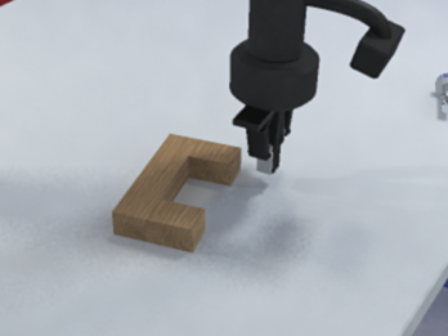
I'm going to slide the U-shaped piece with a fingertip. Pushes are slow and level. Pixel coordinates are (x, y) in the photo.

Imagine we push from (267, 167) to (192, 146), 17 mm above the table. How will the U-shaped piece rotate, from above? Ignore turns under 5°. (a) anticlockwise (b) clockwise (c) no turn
a
